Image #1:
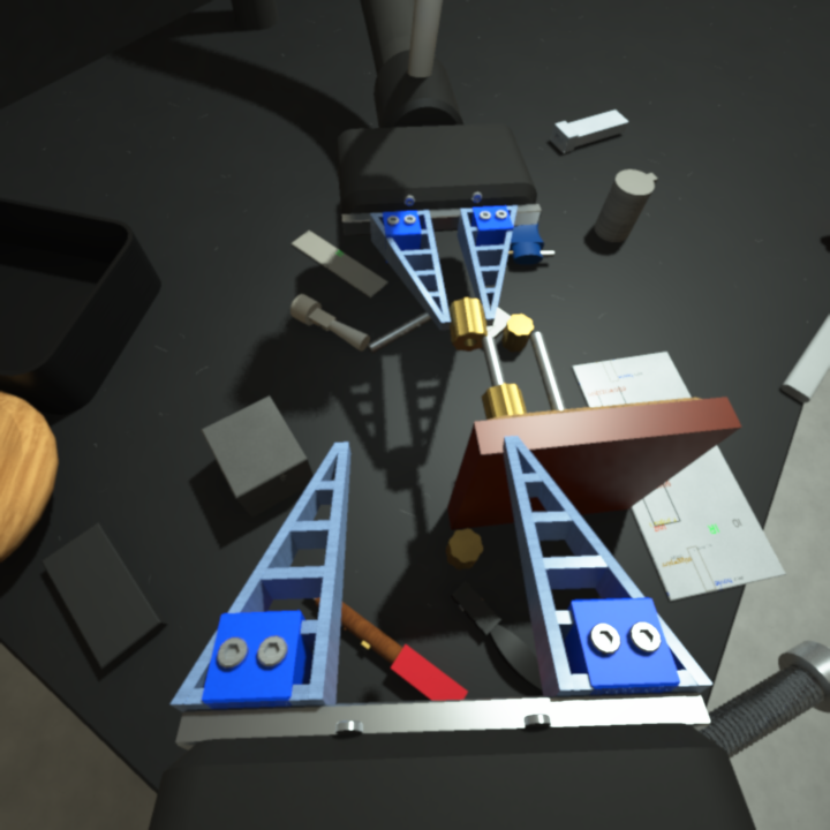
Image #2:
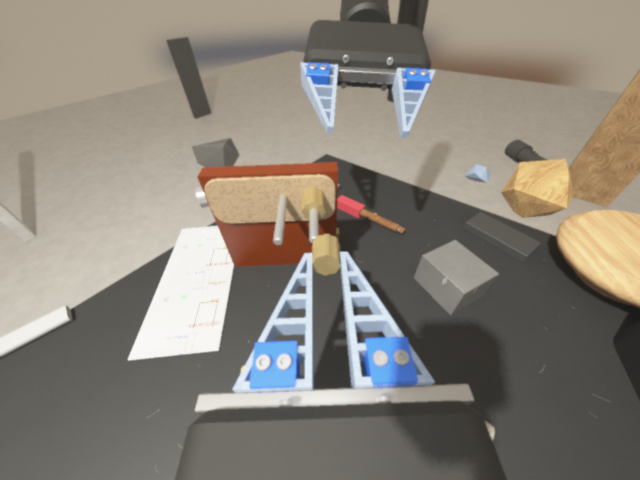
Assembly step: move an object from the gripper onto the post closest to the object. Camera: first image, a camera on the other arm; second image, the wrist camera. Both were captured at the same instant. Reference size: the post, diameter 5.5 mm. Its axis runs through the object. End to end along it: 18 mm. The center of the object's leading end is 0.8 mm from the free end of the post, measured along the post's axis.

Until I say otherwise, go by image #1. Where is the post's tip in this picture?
[487, 339]
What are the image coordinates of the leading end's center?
[470, 342]
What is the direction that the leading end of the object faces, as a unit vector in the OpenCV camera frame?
[0.09, 0.91, -0.40]
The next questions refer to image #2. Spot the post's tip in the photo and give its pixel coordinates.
[314, 240]
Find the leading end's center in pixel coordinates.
[326, 243]
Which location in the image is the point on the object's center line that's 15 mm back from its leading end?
[326, 262]
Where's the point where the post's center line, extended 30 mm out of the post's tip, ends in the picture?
[314, 282]
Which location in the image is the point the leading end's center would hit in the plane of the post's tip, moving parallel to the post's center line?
[326, 242]
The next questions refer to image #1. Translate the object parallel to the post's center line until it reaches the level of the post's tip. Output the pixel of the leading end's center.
[470, 343]
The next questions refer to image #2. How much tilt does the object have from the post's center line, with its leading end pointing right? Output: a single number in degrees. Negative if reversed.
2
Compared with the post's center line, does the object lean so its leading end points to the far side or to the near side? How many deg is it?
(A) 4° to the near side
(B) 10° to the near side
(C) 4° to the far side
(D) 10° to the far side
C
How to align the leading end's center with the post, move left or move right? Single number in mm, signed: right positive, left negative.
-7.0
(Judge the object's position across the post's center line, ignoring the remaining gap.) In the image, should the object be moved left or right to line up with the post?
Left
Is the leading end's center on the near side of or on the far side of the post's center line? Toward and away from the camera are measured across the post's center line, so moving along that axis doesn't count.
far side
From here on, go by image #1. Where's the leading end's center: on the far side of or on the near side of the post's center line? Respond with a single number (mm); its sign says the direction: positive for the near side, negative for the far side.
-0.2
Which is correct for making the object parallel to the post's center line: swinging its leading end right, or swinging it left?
right
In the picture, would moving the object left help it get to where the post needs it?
No
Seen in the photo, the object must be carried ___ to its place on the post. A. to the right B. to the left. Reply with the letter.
A
